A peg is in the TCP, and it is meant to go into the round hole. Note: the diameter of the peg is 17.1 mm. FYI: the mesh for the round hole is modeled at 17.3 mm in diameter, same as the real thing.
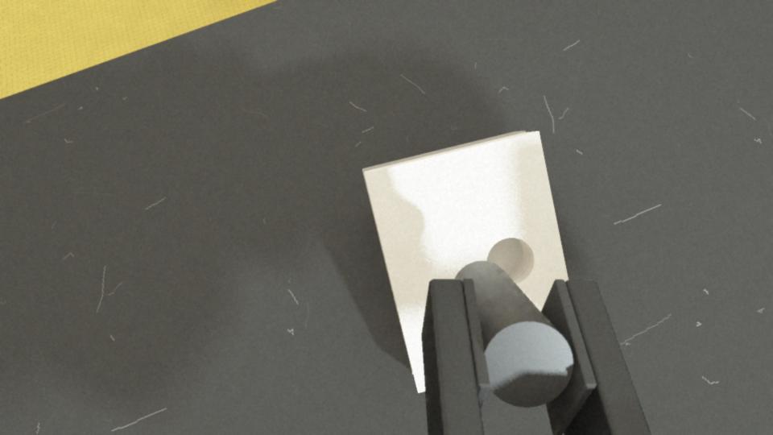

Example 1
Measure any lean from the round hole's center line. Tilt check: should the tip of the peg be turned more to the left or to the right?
left
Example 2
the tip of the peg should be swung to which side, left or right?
left
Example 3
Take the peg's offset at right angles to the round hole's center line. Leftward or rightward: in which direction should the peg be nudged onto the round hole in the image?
Rightward
